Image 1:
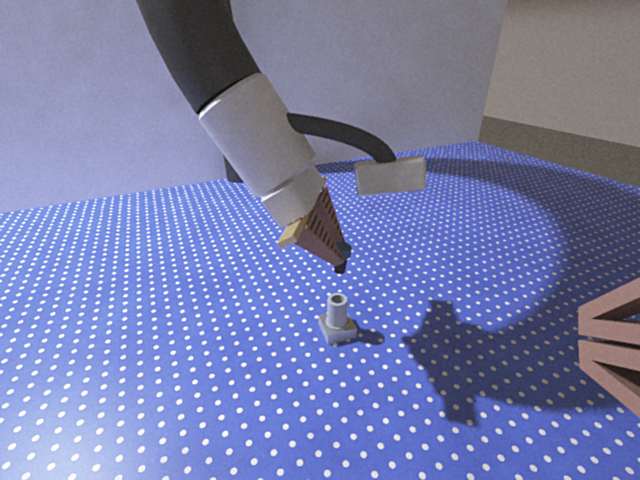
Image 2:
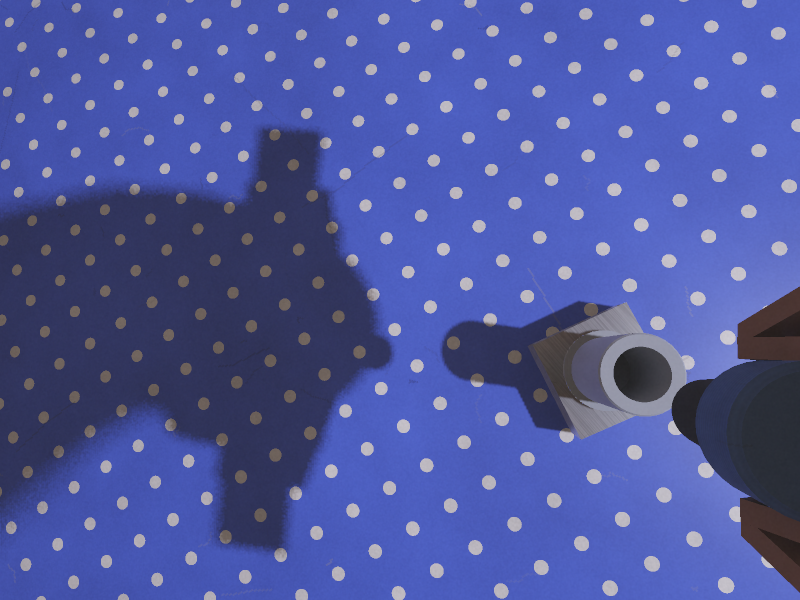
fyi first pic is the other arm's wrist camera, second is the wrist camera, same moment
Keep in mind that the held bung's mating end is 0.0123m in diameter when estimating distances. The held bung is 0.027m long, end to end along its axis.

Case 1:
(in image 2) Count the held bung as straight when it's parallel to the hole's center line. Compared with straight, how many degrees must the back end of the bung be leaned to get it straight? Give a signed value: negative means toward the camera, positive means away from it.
+4°

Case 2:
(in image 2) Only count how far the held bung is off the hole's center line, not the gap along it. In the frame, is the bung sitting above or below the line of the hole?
Below

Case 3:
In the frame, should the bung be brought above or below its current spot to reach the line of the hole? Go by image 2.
Above
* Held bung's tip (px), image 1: [339, 270]
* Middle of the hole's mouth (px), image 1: [337, 299]
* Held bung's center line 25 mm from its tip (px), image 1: [342, 248]
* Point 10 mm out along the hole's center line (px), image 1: [337, 290]
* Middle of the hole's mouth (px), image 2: [642, 374]
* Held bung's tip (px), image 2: [707, 412]
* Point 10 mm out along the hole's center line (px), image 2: [661, 376]
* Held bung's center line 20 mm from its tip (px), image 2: [781, 432]
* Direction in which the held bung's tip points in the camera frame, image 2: [0.21, 0.12, 0.97]
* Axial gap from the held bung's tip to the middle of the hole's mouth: 29.5 mm
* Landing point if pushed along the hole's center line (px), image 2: [639, 396]
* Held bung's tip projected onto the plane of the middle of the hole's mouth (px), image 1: [338, 295]

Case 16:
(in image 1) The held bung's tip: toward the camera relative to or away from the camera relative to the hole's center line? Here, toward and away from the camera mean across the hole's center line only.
Away

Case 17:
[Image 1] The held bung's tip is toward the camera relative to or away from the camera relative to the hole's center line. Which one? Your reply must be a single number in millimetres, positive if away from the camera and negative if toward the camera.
+4.9
